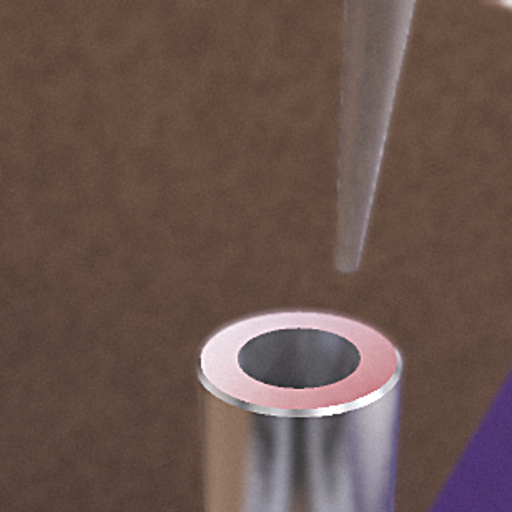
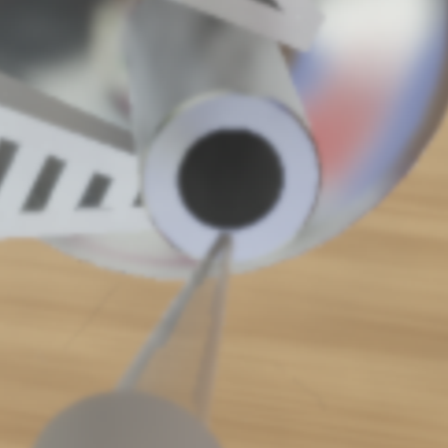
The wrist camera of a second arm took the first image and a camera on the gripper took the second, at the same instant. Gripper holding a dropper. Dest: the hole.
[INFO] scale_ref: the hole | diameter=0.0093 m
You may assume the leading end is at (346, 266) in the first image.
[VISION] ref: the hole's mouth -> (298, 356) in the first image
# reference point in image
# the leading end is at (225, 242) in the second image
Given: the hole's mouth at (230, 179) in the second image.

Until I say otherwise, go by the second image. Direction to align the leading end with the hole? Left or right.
right

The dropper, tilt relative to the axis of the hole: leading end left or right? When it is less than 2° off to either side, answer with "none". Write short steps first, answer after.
Leading end at (225, 242)
30 mm back along its center line: (177, 362)
If it were straight, that would be at (251, 365)
The difference has a component of 71.2 px left
At about 14.04 px/mm, that's 71.2 / 14.04 = 5.1 mm
Its rear end leans asin(5.1 / 30) = 10° that way, so its leading end points right
Answer: right

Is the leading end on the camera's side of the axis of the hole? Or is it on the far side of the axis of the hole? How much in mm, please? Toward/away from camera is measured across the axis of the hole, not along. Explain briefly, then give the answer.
The second image: leading end at (225, 242), hole at (230, 179)
The first image: leading end at (346, 266), hole at (298, 356)
Let g be the gap along the axis, d the offset away from the second image's camera, and s the offset to the right in the second image
s ≈ -1.6 mm
In the second image it looks 5.0 mm out along the axis: 0.28 g + 0.96 d + 0.01 s = 5.0
In the first image it looks 6.6 mm out along the axis: 0.87 g + 0.31 d + 0.38 s = 6.6
Solving: g = 7.2 mm, d = 3.1 mm
Answer: 3.1 mm to the far side
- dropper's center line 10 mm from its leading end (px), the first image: (361, 140)
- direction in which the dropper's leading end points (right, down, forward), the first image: [-0.07, 0.76, 0.65]
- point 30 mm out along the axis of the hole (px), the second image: (257, 288)
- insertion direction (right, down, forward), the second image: [0.08, -0.37, 0.93]
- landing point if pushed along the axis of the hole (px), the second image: (219, 218)
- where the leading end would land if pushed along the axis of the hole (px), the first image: (344, 352)

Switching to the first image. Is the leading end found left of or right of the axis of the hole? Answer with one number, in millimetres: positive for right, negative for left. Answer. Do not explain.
3.4
